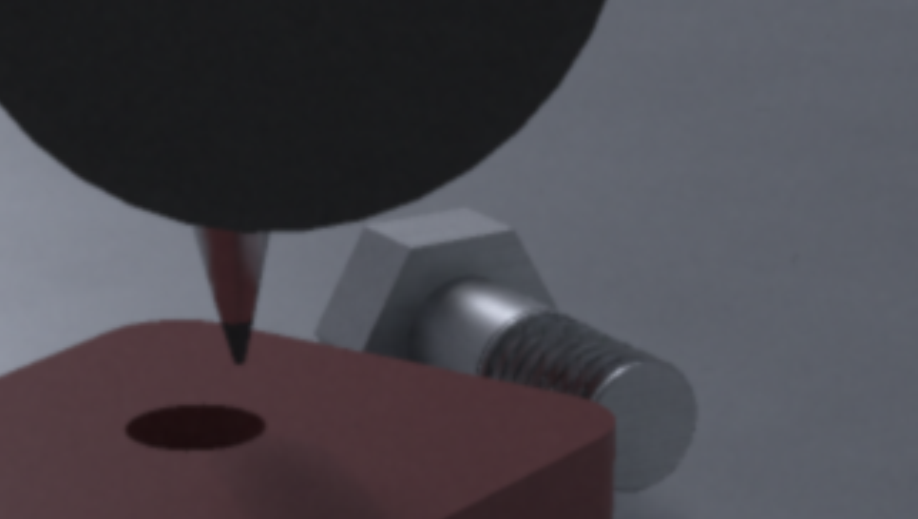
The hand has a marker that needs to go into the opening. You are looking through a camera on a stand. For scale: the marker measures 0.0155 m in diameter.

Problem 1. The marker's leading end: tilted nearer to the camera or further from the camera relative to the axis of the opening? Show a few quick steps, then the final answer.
If it were straight, the marker would be seen about 72° from end-on
It's seen about 76° from end-on
Its tail end leans 76 - 72 = 4° further from the camera, so its leading end points nearer to the camera
=> nearer

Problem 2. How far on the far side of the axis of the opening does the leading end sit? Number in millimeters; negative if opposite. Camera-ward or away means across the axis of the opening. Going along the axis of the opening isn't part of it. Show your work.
Leading end at [239, 363], opening at [195, 427]
Gap along the axis ≈ 8.2 mm
Pushed straight in, it lands at [240, 421]
Its miss has a component of 4.7 px further from the camera
Scale that way ≈ 2.46 px/mm
Offset = 4.7 / 2.46 = 1.9 mm
=> +1.9
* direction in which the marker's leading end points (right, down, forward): [0.08, 0.93, 0.35]
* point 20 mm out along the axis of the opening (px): [192, 284]
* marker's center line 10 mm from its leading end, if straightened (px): [238, 291]
